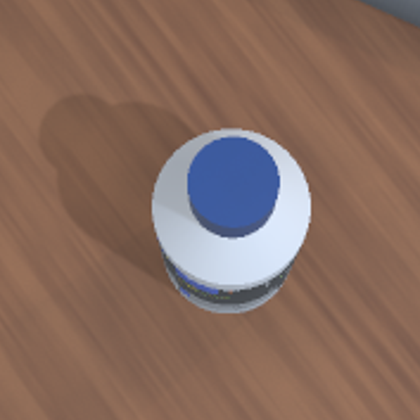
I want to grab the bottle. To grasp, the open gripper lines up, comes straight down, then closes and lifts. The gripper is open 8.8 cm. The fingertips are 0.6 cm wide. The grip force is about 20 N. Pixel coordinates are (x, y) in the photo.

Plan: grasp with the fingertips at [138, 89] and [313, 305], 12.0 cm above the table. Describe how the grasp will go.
It's held firmly, and lifts cleanly.
